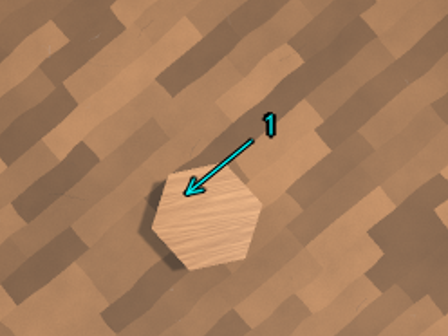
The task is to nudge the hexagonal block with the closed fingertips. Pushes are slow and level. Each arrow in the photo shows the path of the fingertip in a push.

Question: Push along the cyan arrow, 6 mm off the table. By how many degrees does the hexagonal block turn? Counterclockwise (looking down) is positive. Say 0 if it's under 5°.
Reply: 34
